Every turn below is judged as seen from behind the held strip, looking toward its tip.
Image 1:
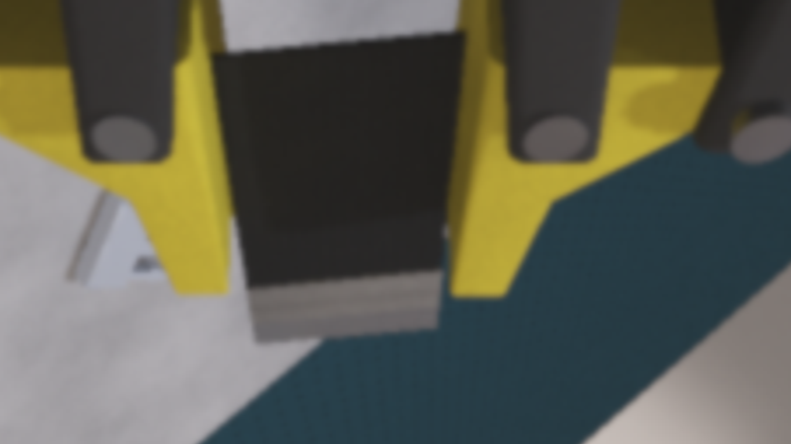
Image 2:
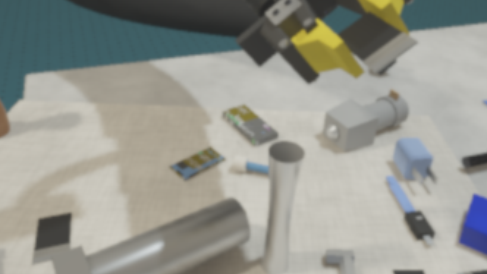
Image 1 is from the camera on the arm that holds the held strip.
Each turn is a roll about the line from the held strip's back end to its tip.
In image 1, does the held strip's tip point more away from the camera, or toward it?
away
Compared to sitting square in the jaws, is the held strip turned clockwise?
no
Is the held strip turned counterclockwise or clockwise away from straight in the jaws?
counterclockwise
